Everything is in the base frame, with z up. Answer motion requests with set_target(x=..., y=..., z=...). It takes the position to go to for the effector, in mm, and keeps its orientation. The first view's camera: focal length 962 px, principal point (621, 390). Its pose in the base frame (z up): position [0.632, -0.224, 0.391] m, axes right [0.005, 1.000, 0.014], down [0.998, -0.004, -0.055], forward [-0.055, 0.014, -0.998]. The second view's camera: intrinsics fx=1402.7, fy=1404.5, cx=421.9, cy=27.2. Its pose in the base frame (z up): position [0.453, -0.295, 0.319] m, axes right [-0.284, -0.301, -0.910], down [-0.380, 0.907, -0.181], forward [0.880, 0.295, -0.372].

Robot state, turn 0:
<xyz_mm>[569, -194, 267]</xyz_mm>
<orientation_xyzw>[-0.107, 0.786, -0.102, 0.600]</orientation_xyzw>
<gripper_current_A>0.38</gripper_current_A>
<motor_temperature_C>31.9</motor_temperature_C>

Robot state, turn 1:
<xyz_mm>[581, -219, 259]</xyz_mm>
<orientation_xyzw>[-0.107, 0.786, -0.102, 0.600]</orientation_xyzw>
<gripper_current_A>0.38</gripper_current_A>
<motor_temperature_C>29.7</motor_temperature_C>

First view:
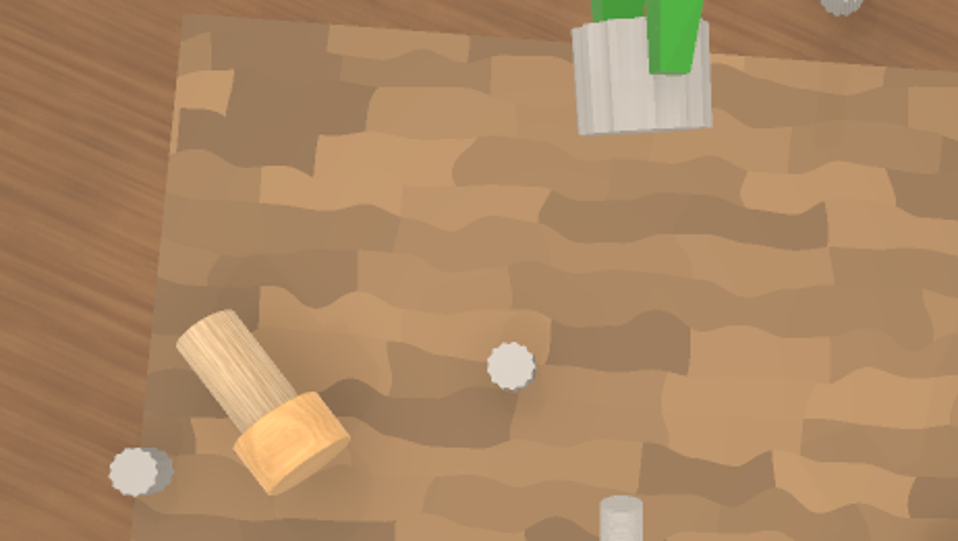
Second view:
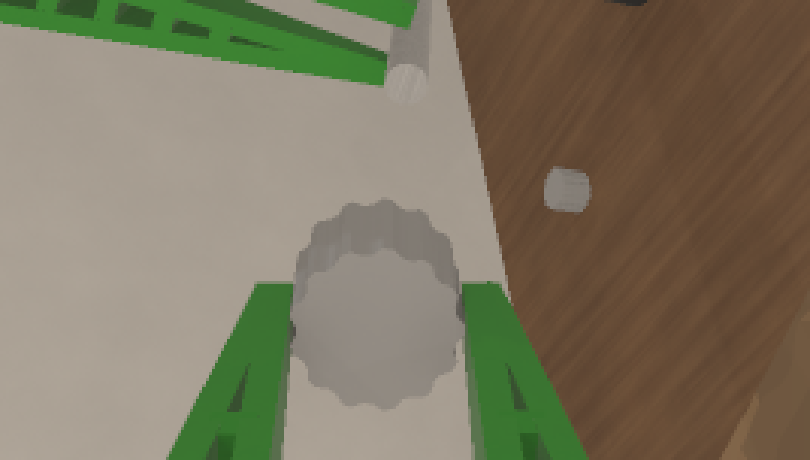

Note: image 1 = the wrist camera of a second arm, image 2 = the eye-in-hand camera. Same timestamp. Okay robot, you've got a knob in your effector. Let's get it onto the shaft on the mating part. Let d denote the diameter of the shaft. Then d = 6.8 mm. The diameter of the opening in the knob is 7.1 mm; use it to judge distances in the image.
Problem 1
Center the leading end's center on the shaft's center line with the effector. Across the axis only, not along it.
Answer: set_target(x=581, y=-222, z=258)
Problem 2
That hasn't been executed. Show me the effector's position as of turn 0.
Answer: [569, -194, 267]
